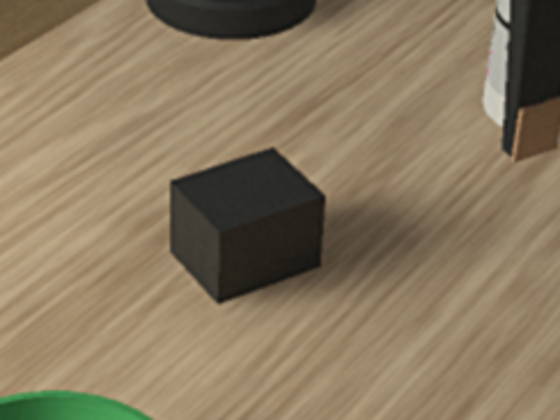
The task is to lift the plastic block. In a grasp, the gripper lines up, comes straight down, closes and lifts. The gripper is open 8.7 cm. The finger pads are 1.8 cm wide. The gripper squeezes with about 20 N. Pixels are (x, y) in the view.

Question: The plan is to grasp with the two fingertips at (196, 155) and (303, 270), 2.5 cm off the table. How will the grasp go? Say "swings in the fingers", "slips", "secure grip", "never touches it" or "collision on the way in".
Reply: secure grip
